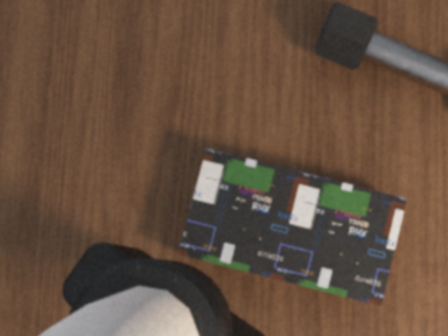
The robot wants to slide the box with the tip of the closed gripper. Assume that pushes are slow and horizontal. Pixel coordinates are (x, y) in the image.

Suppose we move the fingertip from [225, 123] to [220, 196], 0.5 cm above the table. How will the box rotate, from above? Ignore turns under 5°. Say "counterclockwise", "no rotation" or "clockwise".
counterclockwise
